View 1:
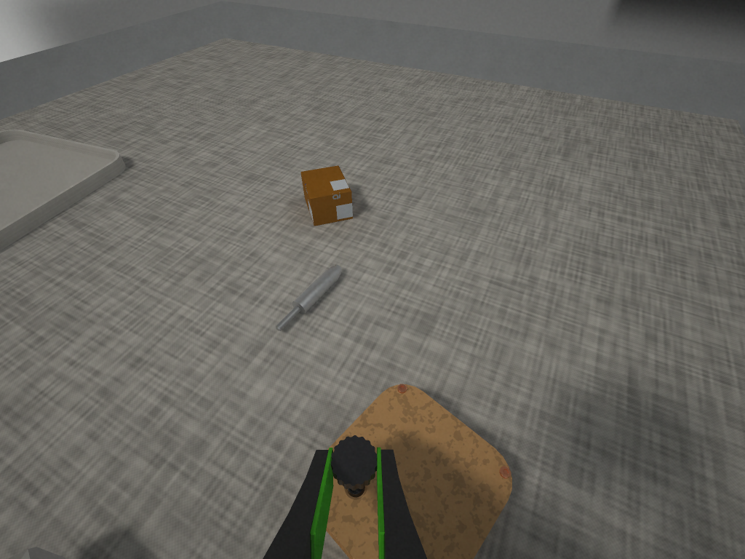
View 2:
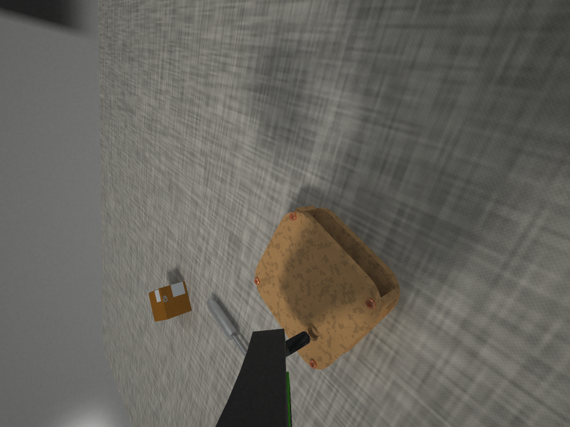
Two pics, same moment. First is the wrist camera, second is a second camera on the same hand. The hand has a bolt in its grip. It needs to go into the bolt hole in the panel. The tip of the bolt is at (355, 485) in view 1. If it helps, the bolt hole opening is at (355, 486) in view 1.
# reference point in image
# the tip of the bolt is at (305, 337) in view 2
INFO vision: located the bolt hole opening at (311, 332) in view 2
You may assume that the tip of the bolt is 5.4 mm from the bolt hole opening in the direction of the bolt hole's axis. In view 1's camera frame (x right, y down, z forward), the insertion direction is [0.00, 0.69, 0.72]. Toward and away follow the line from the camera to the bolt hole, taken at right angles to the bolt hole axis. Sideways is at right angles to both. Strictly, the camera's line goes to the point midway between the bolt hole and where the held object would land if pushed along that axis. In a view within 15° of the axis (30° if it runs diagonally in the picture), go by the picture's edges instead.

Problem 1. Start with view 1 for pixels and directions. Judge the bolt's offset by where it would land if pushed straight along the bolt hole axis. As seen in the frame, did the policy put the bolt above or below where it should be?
Below
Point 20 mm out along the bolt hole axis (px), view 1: (353, 469)
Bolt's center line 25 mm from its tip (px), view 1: (354, 463)
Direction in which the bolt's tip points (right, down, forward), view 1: [-0.02, 0.68, 0.73]
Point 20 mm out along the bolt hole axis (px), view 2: (281, 350)
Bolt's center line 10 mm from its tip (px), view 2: (291, 345)
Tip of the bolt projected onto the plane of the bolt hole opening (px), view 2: (313, 332)
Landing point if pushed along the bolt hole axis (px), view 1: (355, 489)
